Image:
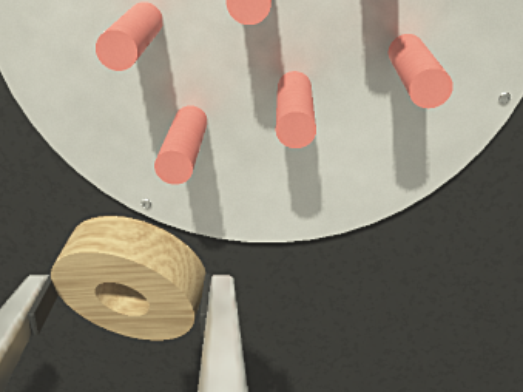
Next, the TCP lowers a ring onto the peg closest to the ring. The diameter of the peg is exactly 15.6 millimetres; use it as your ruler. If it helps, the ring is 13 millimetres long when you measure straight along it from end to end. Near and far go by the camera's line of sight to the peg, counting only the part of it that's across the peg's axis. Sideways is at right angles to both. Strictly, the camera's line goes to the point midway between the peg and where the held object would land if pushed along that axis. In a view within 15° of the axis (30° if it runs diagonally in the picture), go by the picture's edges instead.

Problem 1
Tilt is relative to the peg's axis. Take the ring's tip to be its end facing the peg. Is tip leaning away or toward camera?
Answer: toward
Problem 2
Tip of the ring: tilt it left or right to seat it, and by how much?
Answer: Left by 3°
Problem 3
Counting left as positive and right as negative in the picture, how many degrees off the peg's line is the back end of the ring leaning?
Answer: 3°
